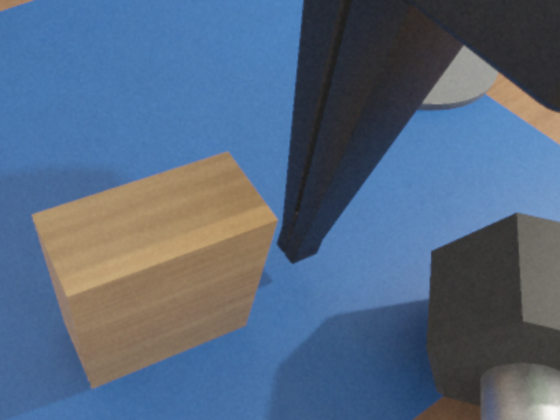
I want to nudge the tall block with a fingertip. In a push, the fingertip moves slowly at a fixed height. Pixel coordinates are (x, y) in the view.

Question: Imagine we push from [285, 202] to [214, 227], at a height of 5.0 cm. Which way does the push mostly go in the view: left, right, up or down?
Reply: left

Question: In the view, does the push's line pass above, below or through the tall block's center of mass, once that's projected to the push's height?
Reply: Through it

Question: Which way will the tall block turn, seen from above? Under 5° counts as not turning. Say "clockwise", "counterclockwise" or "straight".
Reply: straight
